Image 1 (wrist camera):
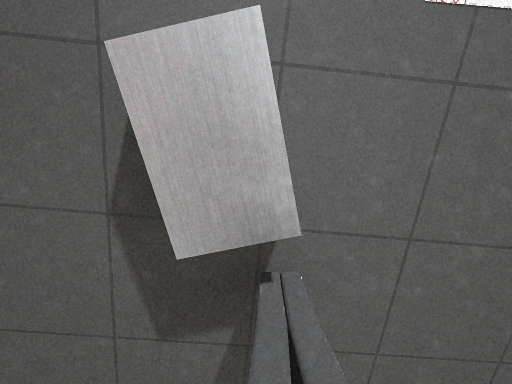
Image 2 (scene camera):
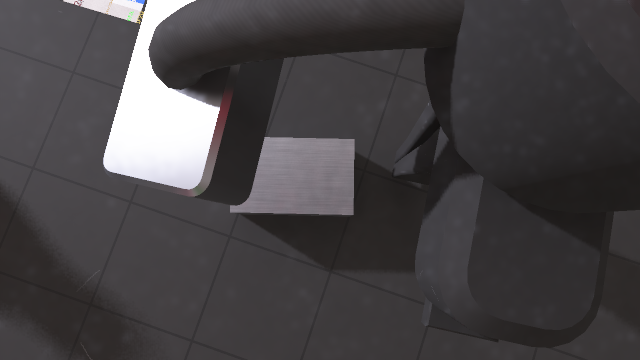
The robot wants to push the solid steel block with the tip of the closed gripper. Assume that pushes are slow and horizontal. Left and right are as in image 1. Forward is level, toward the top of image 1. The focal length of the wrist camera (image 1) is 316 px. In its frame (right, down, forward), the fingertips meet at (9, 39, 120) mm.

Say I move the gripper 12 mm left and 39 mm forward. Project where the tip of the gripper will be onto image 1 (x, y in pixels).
(247, 200)

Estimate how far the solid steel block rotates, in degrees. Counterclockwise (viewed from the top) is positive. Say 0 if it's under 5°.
0
